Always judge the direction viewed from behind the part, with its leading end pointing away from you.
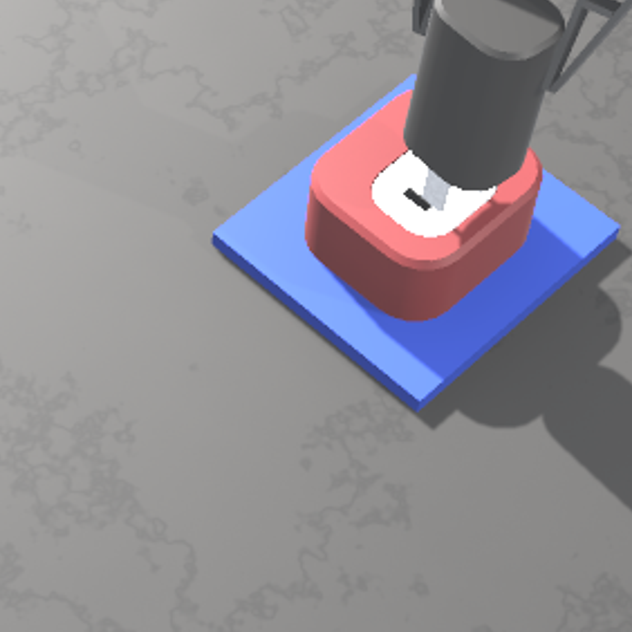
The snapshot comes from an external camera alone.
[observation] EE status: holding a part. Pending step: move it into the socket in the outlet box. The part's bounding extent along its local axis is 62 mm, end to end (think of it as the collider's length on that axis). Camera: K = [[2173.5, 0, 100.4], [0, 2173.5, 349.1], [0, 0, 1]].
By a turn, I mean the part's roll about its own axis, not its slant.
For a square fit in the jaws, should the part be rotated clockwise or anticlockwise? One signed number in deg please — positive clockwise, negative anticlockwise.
-19.9
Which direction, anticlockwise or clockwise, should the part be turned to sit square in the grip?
anticlockwise
